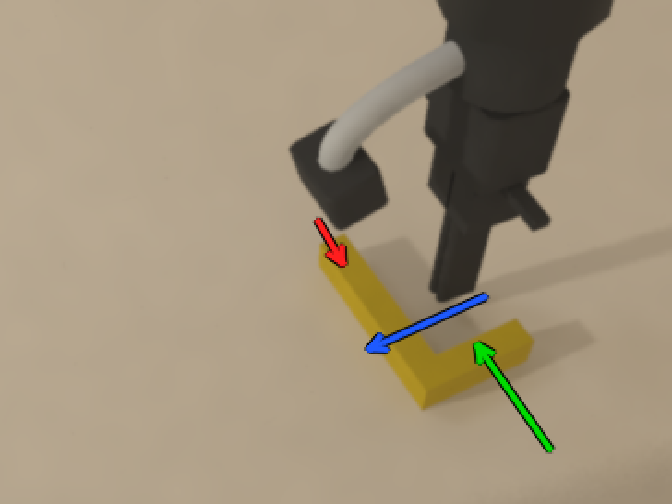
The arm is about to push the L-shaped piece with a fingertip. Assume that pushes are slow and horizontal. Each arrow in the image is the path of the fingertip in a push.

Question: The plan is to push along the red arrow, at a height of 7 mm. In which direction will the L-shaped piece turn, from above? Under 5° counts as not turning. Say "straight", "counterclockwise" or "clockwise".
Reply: straight
